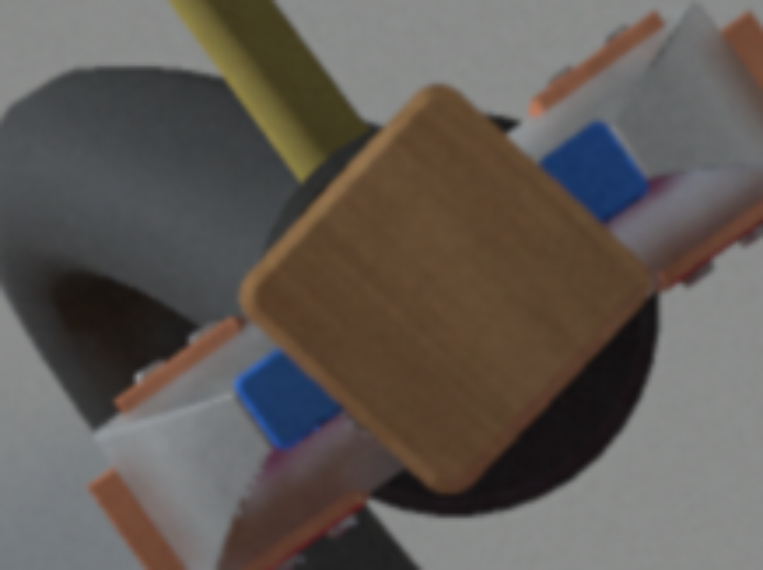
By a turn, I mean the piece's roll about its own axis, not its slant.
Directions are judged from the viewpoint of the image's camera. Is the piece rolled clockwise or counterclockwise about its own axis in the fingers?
counterclockwise
